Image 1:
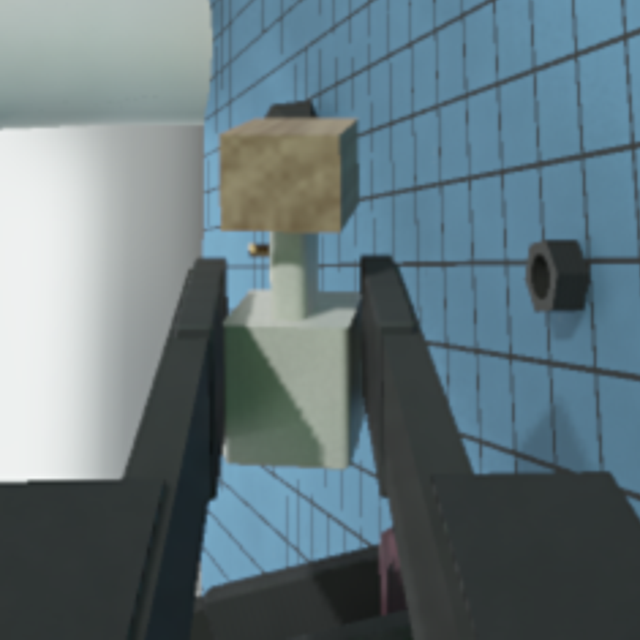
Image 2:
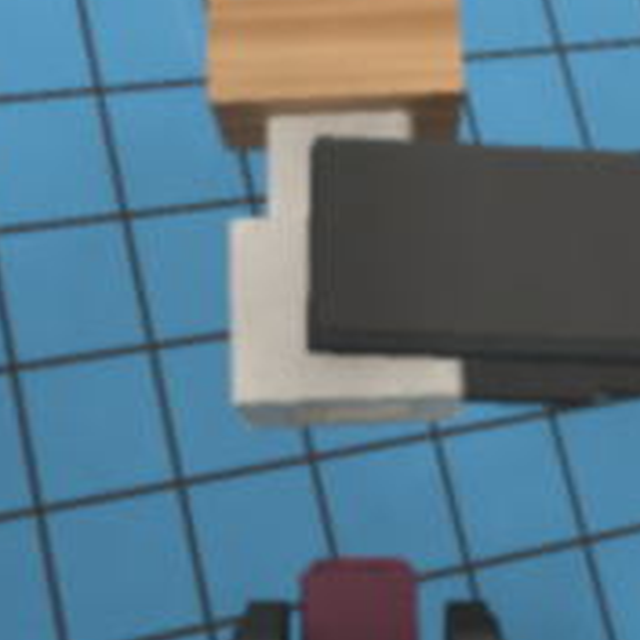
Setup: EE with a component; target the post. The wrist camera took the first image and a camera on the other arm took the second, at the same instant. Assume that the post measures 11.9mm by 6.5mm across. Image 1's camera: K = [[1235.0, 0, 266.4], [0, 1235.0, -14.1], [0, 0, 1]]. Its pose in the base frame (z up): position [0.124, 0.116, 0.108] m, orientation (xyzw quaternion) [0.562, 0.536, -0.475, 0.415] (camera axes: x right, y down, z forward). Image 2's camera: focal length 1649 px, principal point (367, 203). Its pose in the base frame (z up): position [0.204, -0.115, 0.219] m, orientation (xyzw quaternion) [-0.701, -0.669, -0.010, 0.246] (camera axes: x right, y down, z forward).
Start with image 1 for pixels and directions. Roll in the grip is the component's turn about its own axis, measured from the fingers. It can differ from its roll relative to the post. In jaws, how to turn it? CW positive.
-9°
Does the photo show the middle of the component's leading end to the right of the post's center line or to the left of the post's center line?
Left
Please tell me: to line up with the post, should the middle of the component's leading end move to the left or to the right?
Right
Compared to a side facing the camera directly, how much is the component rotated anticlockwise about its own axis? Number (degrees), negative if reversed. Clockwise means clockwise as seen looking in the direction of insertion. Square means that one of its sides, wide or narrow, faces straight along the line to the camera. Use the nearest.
-8
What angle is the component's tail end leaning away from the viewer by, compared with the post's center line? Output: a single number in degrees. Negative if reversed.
0
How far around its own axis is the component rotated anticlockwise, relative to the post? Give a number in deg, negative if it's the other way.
-9
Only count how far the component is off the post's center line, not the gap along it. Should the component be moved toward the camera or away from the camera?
toward the camera
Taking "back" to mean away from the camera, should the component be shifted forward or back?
forward
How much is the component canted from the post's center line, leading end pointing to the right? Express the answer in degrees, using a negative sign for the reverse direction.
0
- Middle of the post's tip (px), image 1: (405, 539)
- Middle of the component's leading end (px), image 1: (297, 439)
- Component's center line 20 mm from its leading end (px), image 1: (295, 295)
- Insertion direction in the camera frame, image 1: [0.02, 1.00, -0.03]
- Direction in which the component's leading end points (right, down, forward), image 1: [0.01, 1.00, -0.03]
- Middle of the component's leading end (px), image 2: (350, 412)
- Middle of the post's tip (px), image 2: (356, 557)
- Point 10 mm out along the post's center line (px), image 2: (353, 464)
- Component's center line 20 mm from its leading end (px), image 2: (343, 222)
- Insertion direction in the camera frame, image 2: [0.04, 0.96, -0.28]
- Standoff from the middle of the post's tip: 13.2 mm
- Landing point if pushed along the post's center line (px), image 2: (354, 546)
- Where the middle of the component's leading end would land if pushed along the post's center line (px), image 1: (299, 534)
